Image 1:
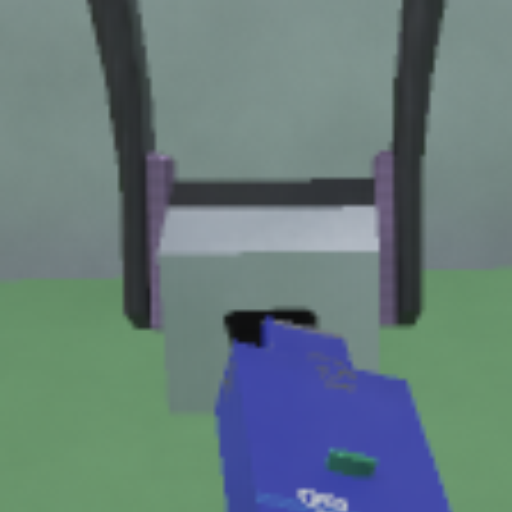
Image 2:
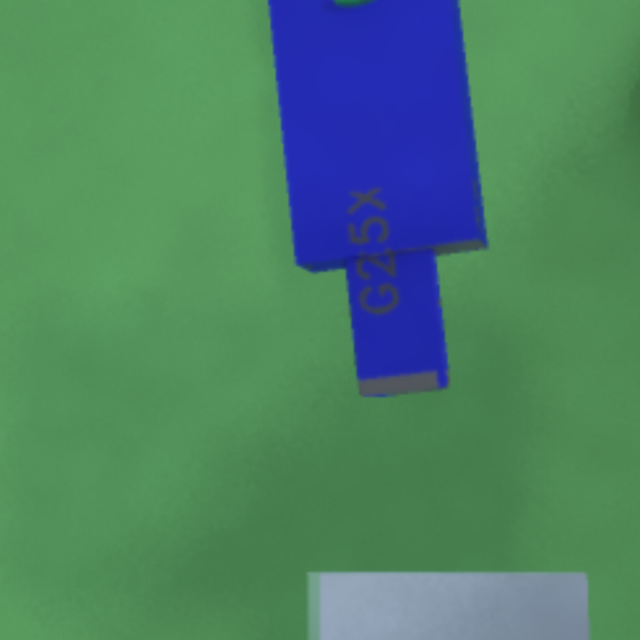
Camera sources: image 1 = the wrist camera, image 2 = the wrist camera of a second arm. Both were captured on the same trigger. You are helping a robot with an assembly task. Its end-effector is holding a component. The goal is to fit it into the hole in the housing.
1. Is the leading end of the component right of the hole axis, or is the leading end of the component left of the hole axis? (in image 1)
right

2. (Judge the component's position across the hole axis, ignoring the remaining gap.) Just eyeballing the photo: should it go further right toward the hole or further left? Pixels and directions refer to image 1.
It should go further left.

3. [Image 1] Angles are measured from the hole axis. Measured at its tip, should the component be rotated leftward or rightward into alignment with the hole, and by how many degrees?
Rightward, 5°

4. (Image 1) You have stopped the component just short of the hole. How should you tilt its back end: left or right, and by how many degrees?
Left, 5°

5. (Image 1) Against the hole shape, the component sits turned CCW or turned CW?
CW

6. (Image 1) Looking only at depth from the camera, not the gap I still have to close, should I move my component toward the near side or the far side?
Toward the far side.

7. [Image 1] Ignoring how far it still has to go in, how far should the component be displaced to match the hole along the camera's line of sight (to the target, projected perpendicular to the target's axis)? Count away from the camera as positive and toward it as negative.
+6.7 mm
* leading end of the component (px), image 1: (299, 343)
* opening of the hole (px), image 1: (271, 334)
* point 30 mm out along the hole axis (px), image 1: (264, 456)
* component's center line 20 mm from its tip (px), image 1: (317, 422)
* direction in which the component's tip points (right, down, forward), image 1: [-0.13, -0.46, 0.88]
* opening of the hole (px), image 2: (438, 572)
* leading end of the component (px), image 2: (407, 392)
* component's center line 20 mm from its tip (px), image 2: (384, 187)
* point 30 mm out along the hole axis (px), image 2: (432, 270)
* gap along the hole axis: 17.0 mm
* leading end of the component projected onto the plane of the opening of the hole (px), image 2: (410, 572)
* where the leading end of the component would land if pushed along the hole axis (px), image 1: (300, 280)
